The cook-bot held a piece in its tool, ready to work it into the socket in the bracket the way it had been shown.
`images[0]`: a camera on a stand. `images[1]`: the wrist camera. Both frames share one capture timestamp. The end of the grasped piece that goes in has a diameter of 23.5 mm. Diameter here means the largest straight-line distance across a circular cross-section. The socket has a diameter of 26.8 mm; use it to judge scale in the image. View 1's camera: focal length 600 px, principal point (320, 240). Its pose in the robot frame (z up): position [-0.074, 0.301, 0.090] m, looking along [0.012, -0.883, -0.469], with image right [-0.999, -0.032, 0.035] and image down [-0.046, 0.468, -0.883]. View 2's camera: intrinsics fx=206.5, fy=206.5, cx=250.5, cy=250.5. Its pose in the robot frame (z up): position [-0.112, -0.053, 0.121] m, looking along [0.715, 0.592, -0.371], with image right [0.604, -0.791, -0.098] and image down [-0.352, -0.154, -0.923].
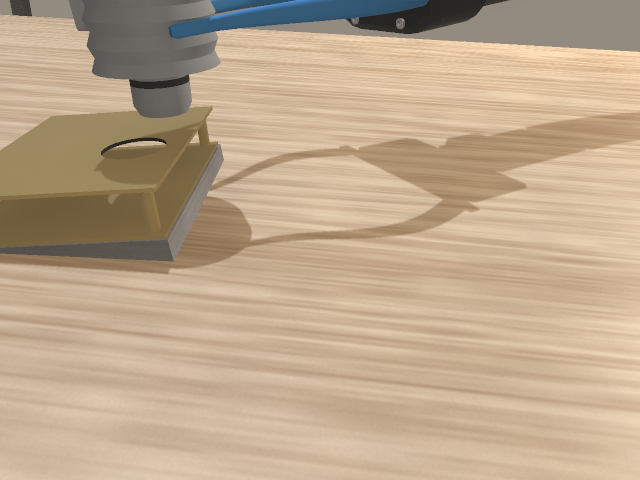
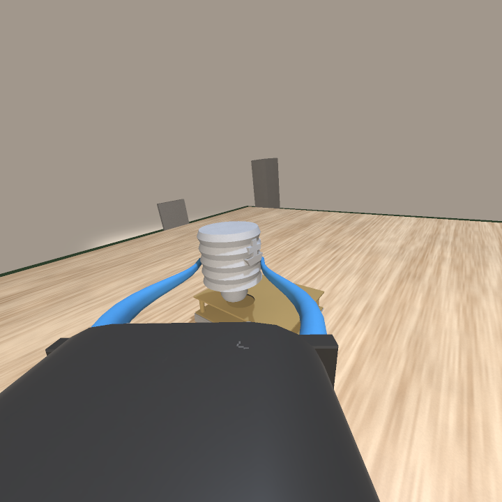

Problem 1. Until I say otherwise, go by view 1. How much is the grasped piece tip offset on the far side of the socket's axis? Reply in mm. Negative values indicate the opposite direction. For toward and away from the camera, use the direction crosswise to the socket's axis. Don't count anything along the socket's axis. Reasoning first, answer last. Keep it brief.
View 1: leading end at (164, 111), socket at (134, 147)
View 2: leading end at (234, 295), socket at (240, 300)
Let g be the gap along the axis, d the offset away from view 1's camera, and s the offset to the right in view 1
s ≈ 14.9 mm
In view 1 it looks 12.5 mm out along the axis: 0.96 g + 0.29 d - 0.01 s = 12.5
In view 2 it looks -5.2 mm across the axis (right is positive): 0.92 d - 0.39 s = -5.2
Solving: g = 13.0 mm, d = 0.7 mm
So: +0.7
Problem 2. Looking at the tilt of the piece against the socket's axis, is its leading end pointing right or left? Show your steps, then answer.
Leading end at (164, 111)
30 mm back along its center line: (153, 35)
If it were straight, that would be at (149, 35)
The difference has a component of 3.4 px right
At about 2.63 px/mm, that's 3.4 / 2.63 = 1.3 mm
Its tail end leans asin(1.3 / 30) = 2° that way, so its leading end points left
So: Left
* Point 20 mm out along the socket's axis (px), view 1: (123, 100)
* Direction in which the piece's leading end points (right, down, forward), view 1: [0.03, 0.89, 0.46]
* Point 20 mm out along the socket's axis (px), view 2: (239, 281)
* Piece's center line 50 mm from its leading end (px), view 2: (229, 241)
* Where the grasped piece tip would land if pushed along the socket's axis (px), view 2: (235, 308)
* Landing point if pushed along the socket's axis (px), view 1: (170, 141)
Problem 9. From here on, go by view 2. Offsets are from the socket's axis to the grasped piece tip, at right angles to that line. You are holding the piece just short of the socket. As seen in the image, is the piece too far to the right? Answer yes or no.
No
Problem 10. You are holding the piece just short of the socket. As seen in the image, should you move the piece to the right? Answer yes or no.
Yes
